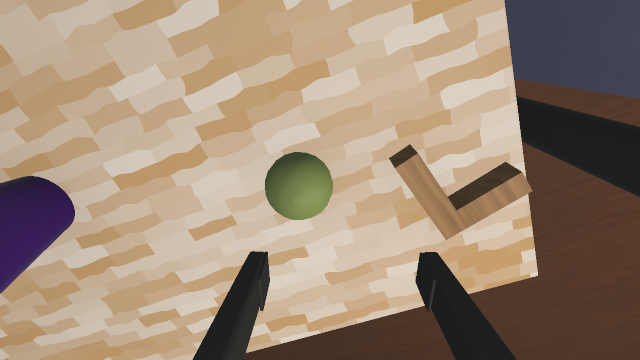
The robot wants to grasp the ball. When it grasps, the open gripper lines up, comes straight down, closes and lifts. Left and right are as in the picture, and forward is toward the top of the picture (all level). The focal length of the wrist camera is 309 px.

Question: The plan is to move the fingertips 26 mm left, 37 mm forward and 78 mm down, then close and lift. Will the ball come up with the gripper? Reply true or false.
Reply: false

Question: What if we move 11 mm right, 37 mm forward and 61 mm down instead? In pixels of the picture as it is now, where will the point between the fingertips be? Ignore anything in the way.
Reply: (356, 151)

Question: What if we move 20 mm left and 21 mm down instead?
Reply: (303, 240)

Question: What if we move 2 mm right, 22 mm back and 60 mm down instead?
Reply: (339, 234)

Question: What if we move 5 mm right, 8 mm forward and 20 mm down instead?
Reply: (350, 229)

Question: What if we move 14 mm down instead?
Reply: (341, 248)

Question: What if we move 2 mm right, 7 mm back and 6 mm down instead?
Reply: (345, 270)

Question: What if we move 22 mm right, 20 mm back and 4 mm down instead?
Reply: (383, 293)

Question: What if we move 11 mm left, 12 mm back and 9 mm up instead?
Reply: (319, 300)
